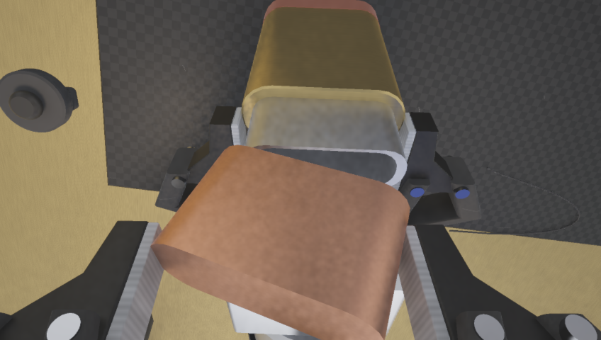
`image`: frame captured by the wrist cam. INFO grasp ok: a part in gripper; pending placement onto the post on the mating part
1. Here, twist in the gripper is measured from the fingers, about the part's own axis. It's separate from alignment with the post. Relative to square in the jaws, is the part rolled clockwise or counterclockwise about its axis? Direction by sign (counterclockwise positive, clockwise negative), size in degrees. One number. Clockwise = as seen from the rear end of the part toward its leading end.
3
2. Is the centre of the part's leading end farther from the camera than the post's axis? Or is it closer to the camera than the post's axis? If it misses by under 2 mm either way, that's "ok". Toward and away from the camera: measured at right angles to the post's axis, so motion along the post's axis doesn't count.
closer
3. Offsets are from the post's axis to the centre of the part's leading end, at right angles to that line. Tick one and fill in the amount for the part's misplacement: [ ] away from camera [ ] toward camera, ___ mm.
Toward camera, 4 mm
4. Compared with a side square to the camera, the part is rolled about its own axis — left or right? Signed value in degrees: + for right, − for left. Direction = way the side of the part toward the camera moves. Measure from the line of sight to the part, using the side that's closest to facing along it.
-15
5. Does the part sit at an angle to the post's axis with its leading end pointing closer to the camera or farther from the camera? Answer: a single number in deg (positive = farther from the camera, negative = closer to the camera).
0
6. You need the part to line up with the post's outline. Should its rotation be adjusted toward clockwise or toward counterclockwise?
It should be adjusted toward clockwise.
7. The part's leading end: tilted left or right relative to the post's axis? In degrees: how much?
19° right
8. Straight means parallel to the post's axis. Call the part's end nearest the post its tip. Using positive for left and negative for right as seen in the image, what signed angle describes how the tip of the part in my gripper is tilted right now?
-19°
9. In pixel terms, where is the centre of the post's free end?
[323, 168]
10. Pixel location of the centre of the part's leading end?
[309, 187]
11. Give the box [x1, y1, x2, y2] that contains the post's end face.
[241, 145, 407, 188]
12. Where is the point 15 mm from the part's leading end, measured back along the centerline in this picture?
[285, 238]
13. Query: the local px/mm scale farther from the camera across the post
2.6
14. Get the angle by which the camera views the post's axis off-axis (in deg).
46
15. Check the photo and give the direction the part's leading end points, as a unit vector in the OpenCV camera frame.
[0.36, -0.68, 0.63]
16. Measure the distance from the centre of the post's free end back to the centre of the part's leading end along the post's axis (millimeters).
10
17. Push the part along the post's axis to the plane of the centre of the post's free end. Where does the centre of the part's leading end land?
[309, 158]
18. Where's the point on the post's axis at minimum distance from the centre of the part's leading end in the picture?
[324, 197]
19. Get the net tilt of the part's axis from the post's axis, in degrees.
19
